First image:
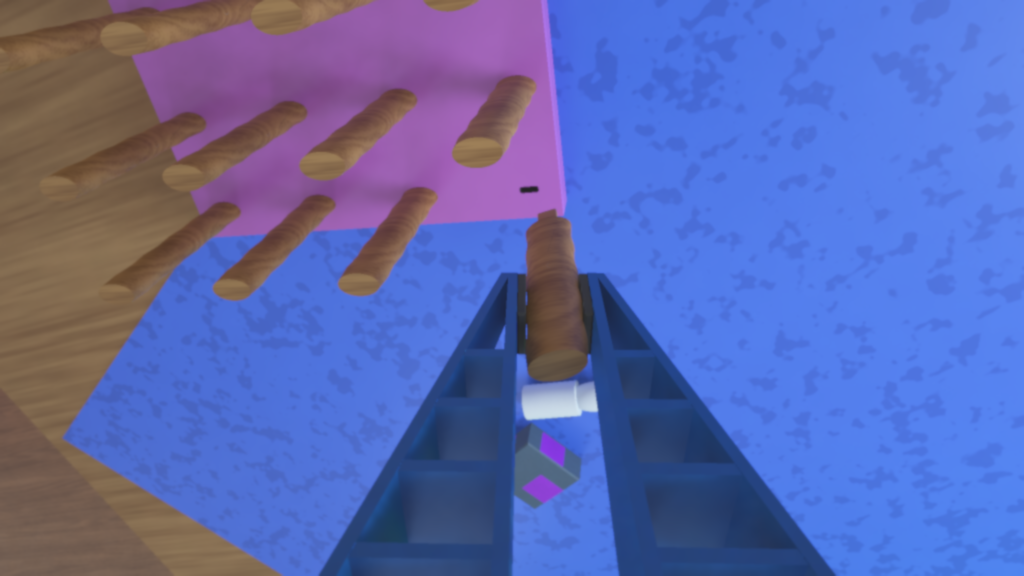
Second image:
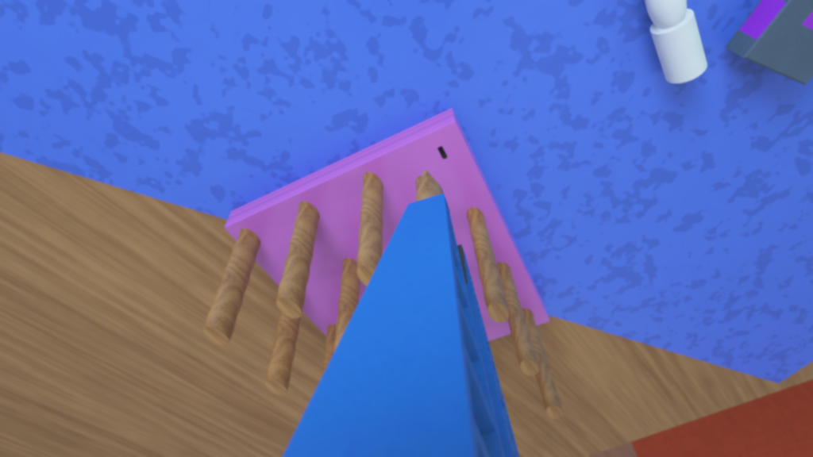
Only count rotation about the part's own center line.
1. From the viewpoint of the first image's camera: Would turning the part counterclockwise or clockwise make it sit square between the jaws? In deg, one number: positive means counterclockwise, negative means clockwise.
-19

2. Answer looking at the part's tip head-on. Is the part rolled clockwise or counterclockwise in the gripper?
Clockwise

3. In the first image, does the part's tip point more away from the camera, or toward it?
Away
